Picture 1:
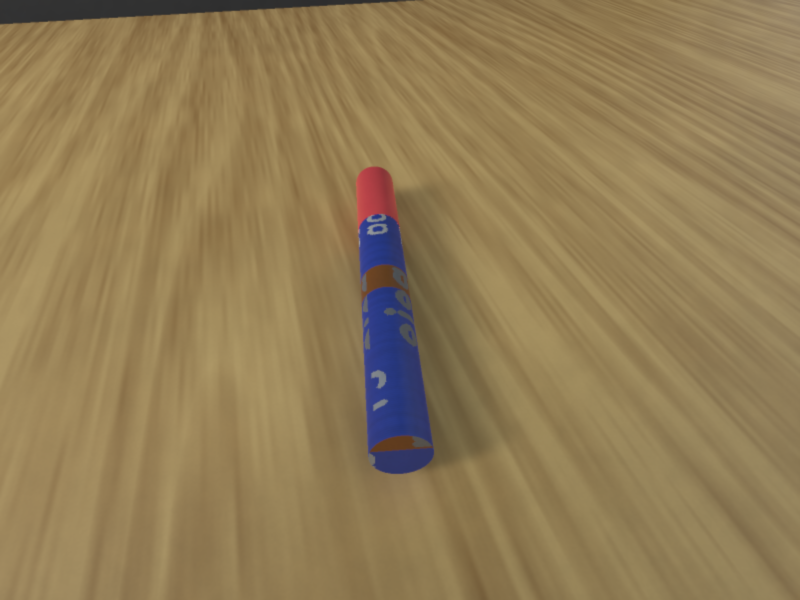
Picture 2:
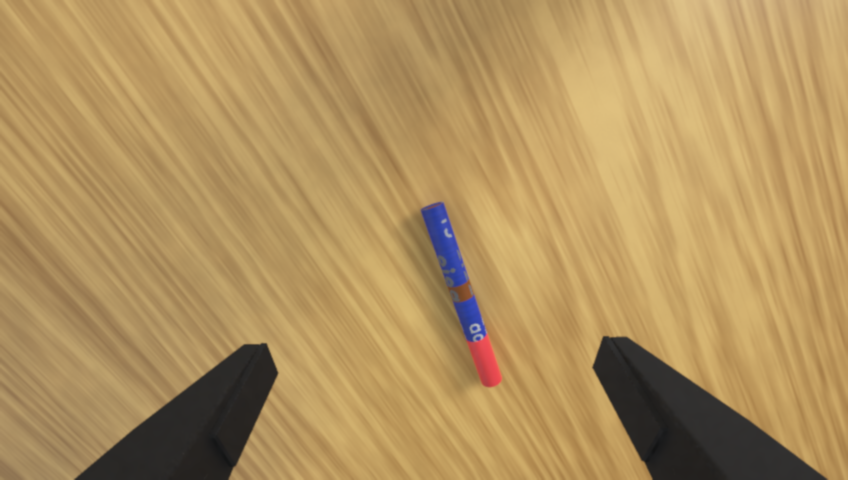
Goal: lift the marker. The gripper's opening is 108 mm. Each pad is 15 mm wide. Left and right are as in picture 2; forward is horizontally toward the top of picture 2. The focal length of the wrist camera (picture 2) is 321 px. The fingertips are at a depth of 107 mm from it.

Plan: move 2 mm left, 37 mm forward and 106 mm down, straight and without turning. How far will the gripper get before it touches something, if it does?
All the way
